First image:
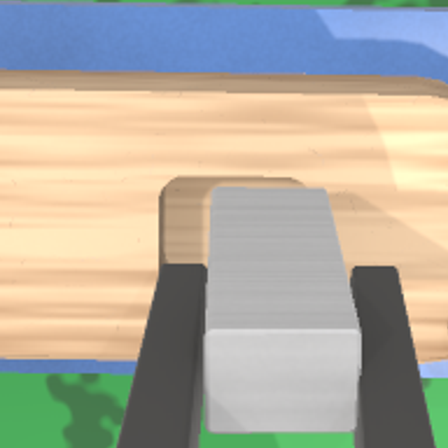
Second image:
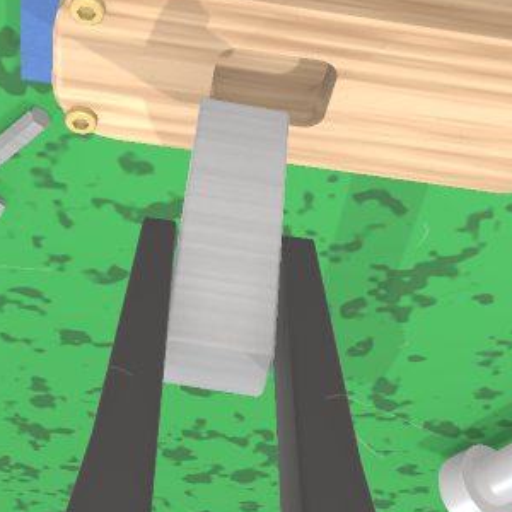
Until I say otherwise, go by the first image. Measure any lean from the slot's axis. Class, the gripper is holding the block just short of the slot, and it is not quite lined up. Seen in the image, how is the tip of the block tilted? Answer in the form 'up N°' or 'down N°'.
up 4°
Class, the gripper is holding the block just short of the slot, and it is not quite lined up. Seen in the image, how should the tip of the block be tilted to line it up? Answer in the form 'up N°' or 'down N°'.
down 4°
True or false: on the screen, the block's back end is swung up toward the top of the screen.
False
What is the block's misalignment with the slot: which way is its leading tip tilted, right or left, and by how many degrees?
Left, 2 degrees
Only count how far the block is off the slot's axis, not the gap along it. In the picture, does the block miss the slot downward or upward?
It misses upward in the picture.
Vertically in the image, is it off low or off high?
High
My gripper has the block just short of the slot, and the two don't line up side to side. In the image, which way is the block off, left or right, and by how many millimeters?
Right, 4.6 mm
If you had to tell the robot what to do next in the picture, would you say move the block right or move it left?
I'd say move it left.
